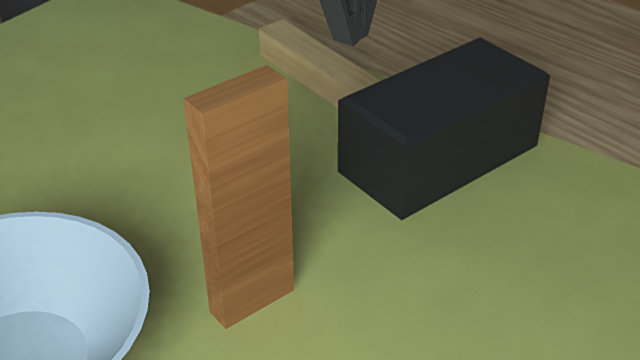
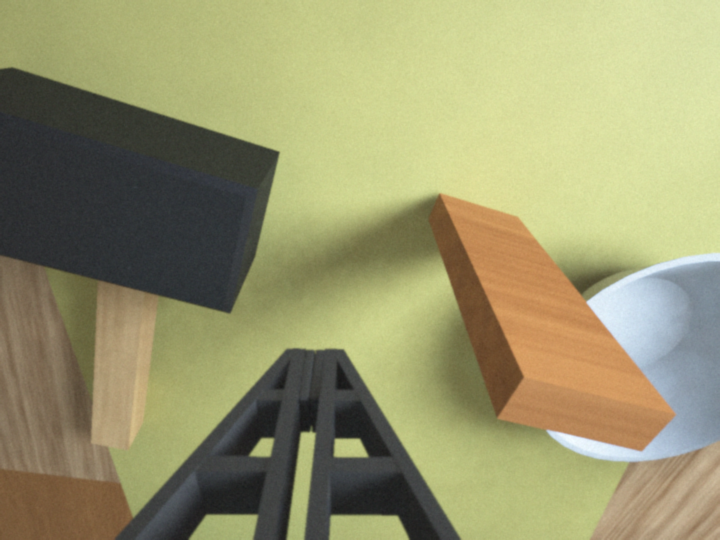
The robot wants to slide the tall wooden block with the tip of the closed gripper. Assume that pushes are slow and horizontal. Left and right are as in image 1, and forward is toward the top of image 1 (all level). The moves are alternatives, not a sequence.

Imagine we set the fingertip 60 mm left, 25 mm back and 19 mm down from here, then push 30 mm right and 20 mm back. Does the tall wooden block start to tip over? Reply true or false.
true

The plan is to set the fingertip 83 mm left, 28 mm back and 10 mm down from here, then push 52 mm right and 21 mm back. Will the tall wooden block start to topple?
Yes

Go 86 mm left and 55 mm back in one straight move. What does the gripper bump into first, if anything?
The tall wooden block

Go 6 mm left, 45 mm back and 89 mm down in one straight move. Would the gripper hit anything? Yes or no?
Yes

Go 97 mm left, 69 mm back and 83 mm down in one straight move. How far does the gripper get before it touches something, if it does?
About 37 mm
